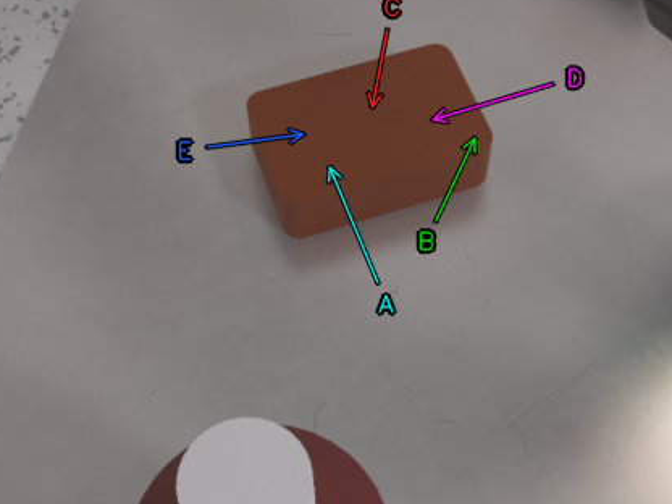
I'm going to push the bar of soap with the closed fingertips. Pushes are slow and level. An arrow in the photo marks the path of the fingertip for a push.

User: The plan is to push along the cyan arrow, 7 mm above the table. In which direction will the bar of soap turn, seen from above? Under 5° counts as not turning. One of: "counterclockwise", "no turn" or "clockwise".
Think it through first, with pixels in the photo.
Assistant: The push goes from (377, 283) to (329, 167).
In the photo, it goes mostly up.
The center of mass is at (368, 139). Projected to the push's height, it's at (368, 147).
The push's line passes left of the center of mass.
Pushing up, left of the center of mass, turns it clockwise.
Answer: clockwise
